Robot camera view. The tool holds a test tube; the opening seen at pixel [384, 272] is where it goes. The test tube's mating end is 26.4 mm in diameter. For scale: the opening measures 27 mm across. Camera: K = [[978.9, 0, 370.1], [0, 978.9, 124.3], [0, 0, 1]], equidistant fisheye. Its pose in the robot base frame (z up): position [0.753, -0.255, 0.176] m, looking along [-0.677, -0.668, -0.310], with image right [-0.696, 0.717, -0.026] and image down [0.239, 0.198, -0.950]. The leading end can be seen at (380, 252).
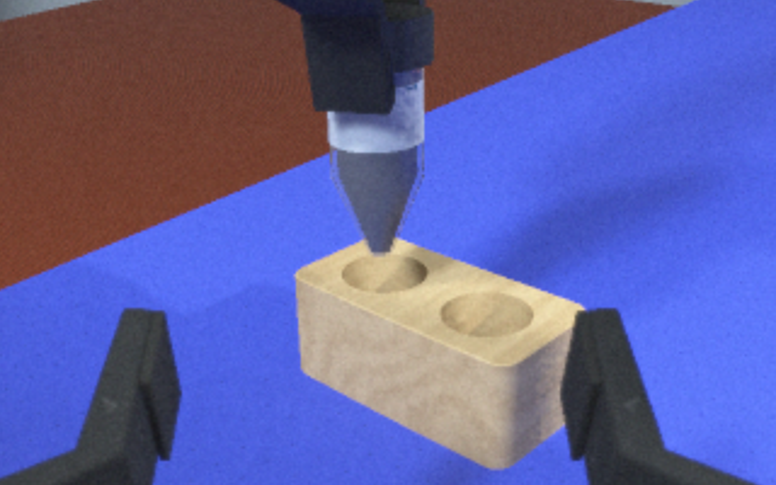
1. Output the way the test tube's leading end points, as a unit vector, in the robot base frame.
[0.02, 0.03, -1.00]
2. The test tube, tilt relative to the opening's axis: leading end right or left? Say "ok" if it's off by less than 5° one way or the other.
ok
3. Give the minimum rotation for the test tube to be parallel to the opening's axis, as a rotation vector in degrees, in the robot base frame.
[-2, 1, 0]
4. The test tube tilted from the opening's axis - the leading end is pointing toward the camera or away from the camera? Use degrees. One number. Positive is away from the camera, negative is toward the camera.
-2
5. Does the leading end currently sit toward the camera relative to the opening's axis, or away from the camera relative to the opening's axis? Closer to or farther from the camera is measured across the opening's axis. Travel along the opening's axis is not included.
Toward
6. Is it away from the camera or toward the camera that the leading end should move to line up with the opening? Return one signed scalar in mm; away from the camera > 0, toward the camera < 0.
17.5
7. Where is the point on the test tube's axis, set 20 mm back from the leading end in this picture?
(378, 187)
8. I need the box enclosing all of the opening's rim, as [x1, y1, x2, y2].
[341, 254, 427, 292]
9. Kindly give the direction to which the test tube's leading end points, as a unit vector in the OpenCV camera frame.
[0.04, 0.96, 0.28]
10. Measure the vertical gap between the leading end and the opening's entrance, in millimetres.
15.5
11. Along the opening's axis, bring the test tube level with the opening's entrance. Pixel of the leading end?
(381, 299)
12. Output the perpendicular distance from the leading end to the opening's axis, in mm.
17.5
